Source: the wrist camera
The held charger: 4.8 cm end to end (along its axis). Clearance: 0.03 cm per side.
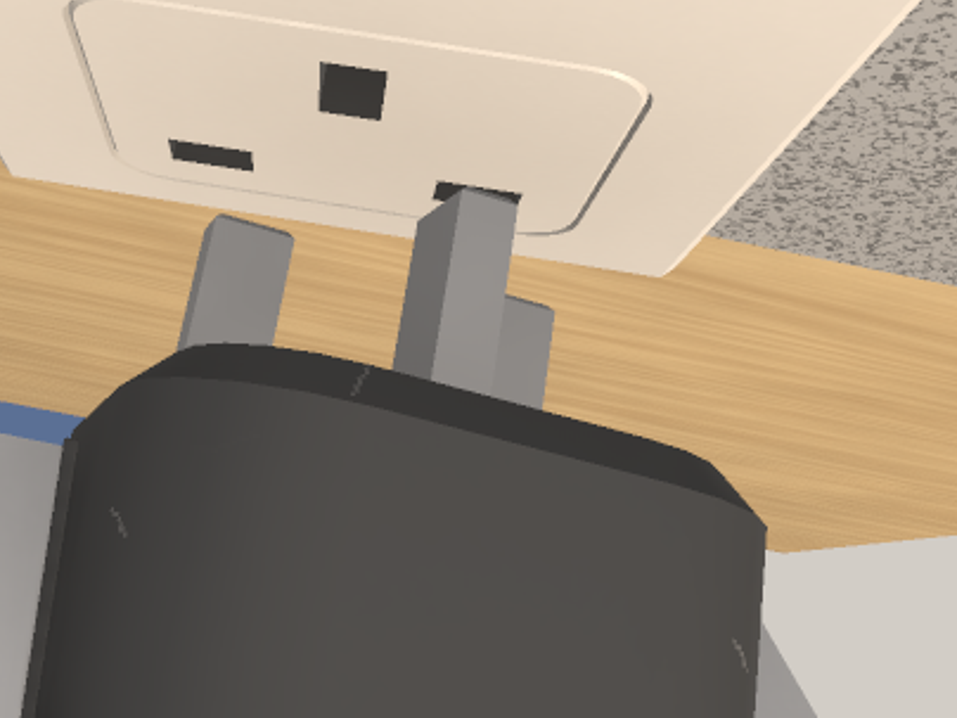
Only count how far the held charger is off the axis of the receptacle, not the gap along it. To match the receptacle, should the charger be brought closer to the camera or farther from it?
Farther
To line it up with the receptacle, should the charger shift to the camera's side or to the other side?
the other side
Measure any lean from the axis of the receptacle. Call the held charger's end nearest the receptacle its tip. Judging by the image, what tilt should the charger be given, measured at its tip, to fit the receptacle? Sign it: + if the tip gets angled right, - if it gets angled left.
-2°
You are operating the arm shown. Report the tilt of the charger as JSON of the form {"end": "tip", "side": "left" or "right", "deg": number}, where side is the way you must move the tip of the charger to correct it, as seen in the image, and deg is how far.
{"end": "tip", "side": "left", "deg": 2}
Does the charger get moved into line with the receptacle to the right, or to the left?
left
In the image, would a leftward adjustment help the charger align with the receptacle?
Yes
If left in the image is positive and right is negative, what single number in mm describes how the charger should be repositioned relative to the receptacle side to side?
+6.9 mm
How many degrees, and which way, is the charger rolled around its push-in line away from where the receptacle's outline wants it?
16° clockwise.
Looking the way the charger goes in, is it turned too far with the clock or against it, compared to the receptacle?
With it
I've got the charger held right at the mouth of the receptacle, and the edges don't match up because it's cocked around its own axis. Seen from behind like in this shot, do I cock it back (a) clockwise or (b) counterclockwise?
b
